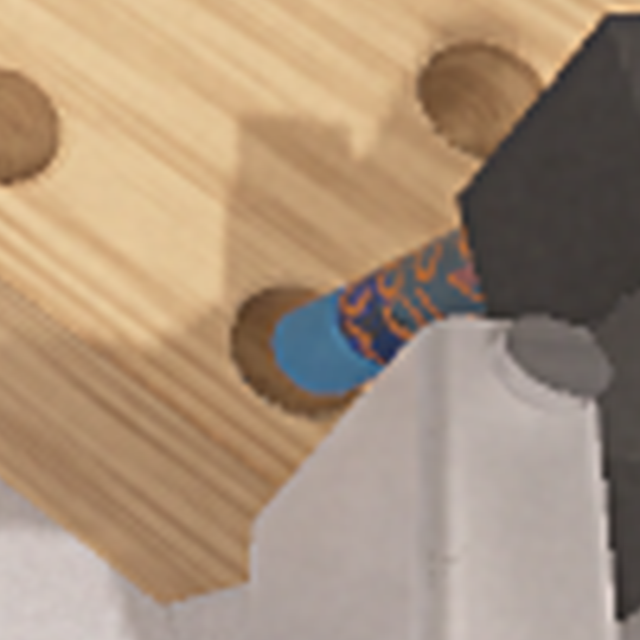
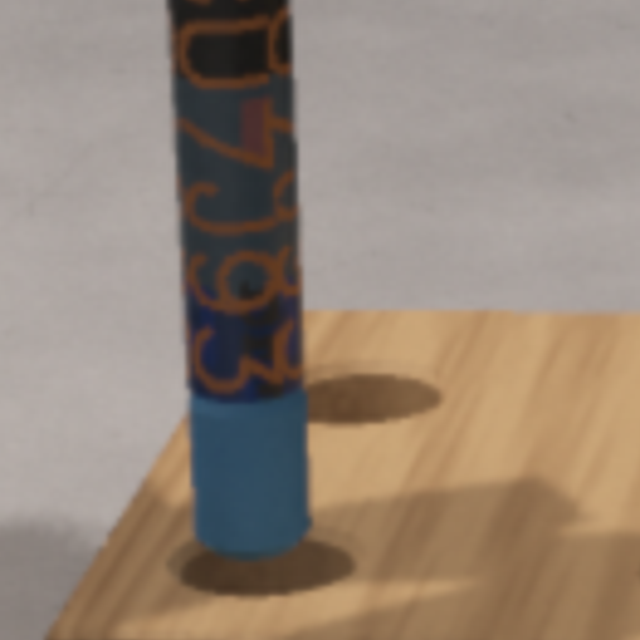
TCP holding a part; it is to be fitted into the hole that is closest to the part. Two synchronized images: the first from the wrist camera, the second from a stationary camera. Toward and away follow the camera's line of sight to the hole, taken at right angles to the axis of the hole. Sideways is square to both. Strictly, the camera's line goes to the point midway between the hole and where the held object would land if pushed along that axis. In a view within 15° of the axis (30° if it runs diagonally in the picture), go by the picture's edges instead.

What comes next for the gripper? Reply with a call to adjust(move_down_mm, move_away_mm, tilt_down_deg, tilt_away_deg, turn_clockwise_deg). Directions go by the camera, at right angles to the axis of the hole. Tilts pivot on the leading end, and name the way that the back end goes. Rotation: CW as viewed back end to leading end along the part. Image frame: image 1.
adjust(-0.8, 0.4, 0, 0, 0)

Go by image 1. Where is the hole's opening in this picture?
(304,346)

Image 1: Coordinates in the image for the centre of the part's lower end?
(313,353)

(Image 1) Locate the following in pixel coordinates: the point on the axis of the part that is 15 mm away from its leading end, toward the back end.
(420,304)

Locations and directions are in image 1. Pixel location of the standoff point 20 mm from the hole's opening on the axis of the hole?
(449,279)

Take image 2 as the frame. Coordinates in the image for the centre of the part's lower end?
(253,544)

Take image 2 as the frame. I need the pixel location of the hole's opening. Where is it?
(267,558)

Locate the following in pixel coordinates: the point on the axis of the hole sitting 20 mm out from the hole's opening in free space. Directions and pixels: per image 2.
(252,241)

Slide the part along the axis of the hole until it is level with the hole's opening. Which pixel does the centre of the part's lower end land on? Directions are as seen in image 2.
(254,561)

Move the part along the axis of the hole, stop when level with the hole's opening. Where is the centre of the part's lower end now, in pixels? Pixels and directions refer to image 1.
(305,357)

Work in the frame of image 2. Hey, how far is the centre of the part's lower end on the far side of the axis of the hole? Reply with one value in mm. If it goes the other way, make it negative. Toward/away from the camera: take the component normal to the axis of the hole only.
-0.4

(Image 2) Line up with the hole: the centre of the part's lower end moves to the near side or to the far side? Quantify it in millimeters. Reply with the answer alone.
0.4 mm to the far side

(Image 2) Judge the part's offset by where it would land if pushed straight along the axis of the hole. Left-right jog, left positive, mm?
-0.8 mm
